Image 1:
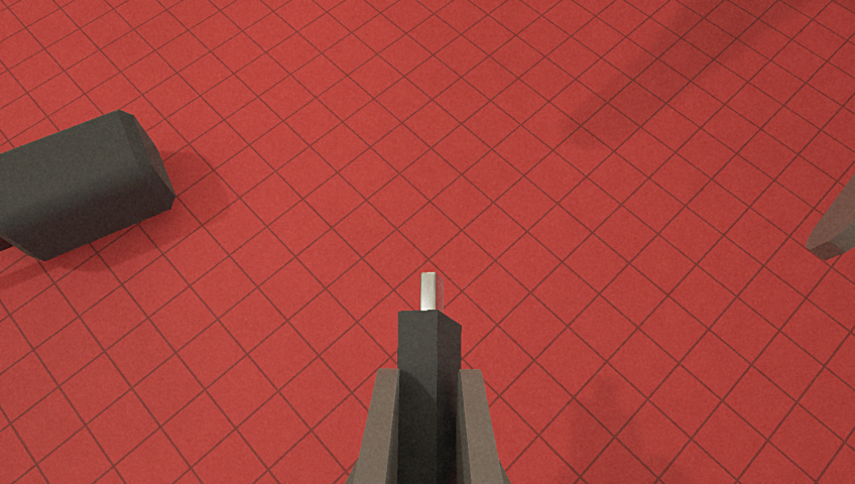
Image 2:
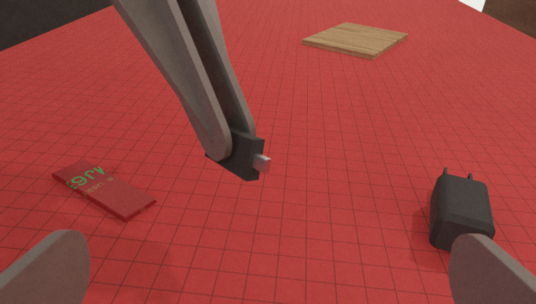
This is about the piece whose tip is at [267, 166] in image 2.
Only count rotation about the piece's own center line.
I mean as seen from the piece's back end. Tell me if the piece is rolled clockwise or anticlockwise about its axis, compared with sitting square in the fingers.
anticlockwise
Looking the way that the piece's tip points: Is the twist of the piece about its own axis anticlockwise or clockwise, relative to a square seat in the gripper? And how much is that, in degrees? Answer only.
anticlockwise, 16°
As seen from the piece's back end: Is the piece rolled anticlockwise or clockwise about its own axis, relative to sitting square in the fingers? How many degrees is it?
anticlockwise, 16°
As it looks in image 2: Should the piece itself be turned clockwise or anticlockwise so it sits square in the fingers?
anticlockwise
